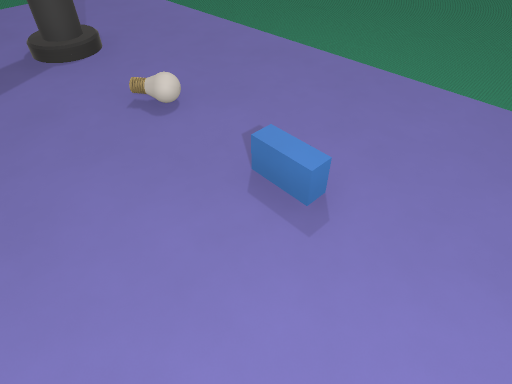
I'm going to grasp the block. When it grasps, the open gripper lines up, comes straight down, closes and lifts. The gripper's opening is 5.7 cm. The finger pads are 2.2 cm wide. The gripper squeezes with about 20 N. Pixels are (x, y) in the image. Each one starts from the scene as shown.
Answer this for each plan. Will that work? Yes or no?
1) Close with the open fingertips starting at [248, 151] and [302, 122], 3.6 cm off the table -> No
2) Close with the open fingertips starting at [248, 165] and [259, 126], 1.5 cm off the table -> No
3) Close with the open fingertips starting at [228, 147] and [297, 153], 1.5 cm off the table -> No
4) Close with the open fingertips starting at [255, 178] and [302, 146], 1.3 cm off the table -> Yes
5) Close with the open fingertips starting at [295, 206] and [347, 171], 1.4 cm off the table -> Yes
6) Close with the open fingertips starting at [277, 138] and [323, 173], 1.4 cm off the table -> No
